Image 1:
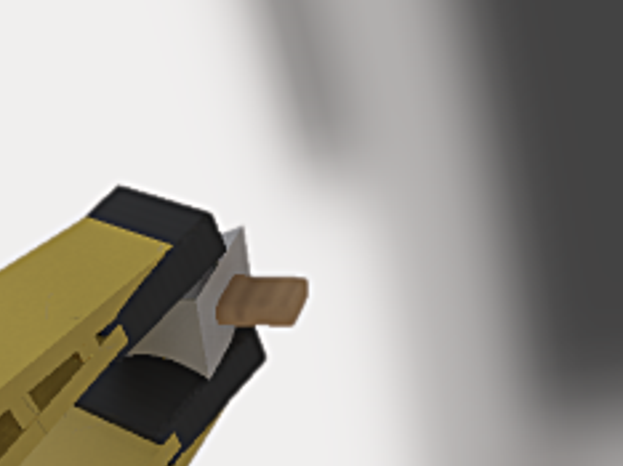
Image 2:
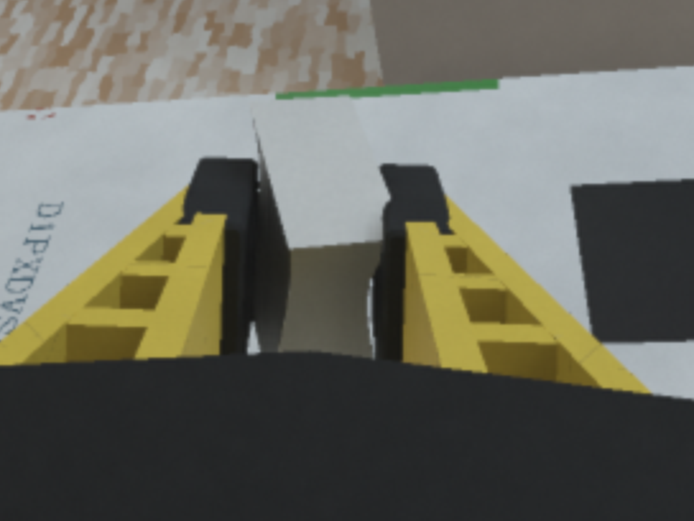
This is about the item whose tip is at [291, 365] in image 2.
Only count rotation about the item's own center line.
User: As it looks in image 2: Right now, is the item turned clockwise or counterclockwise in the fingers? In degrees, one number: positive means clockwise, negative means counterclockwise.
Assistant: -15
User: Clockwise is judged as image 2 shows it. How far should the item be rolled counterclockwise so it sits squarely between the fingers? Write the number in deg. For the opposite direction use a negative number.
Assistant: -15
